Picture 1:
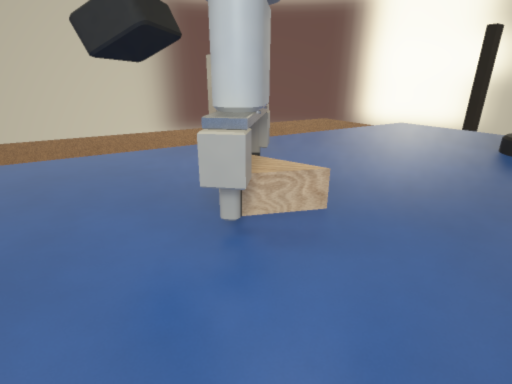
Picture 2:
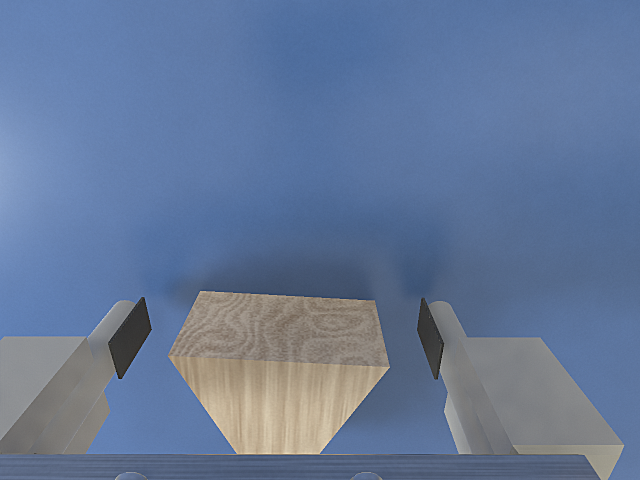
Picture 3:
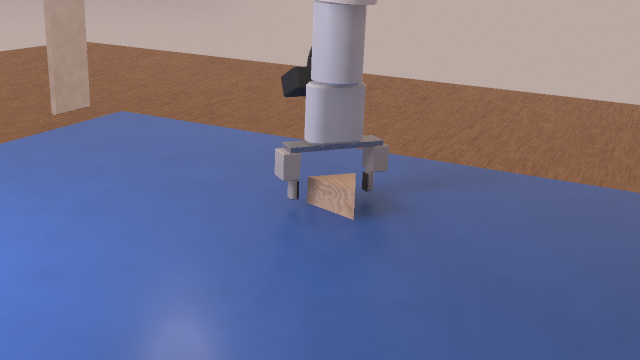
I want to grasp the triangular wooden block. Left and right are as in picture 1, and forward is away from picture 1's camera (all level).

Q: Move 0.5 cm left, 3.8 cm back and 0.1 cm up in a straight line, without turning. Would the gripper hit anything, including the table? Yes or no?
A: Yes
